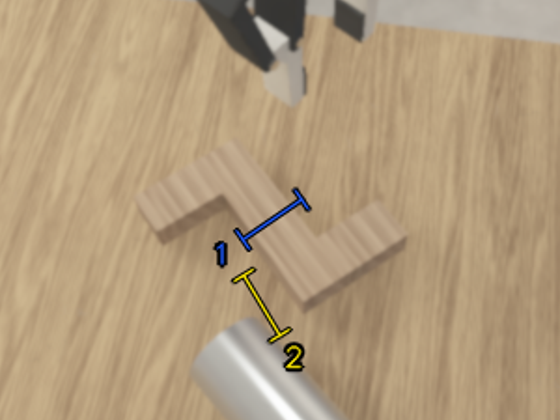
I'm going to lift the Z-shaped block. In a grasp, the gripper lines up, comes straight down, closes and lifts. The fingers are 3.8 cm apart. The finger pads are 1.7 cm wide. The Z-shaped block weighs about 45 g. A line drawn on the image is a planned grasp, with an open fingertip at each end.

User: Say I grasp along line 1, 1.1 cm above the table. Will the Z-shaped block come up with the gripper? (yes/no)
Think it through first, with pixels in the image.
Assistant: Open fingertips: (242, 239) and (301, 199)
Way in: clear.
The fingers overlap it by 0.6 cm from their tips.
Width at the pads: 2.4 cm
Once gripped, the pads press on it head-on.
Weight: about 45 g
Center of mass: (269, 222), 0.1 cm horizontally from the middle of where it's gripped
The pads can hold that.
Answer: yes
